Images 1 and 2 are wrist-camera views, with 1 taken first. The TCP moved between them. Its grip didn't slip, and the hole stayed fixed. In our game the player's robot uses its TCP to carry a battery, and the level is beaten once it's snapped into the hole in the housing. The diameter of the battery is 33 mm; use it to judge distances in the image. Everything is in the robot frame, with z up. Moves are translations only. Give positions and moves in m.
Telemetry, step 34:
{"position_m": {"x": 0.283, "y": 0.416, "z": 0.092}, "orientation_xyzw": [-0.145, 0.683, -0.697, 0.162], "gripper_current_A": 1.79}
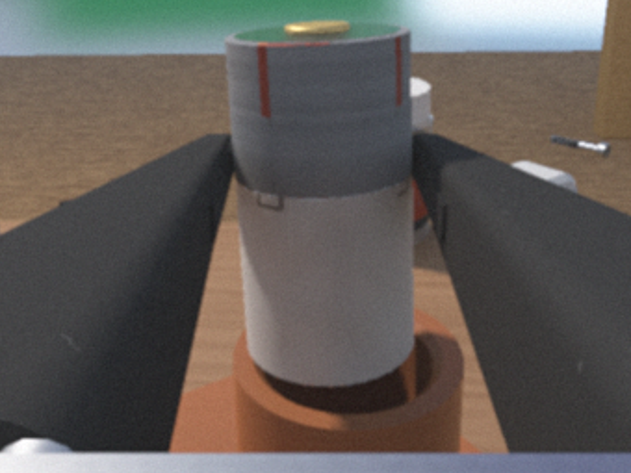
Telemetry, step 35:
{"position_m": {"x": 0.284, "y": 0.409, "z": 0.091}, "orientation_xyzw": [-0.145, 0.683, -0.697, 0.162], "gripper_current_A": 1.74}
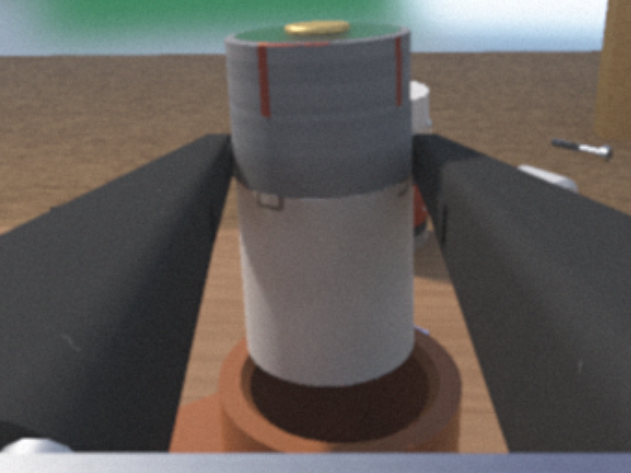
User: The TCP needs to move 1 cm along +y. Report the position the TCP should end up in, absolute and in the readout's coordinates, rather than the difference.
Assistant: {"x": 0.284, "y": 0.419, "z": 0.091}
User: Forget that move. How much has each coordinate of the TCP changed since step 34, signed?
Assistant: {"x": 0.001, "y": -0.007, "z": -0.001}
